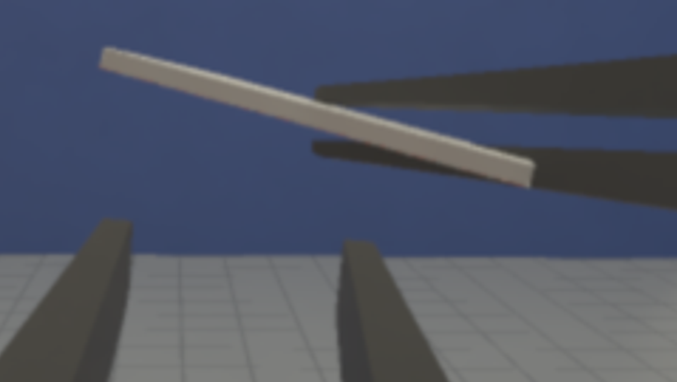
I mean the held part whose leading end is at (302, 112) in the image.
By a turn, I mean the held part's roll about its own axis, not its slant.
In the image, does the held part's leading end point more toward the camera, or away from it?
Toward
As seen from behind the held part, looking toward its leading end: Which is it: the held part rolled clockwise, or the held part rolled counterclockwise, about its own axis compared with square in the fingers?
Counterclockwise
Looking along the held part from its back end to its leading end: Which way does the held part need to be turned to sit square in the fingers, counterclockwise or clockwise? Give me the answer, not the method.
Clockwise
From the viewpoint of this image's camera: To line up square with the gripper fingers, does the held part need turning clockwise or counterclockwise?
Counterclockwise
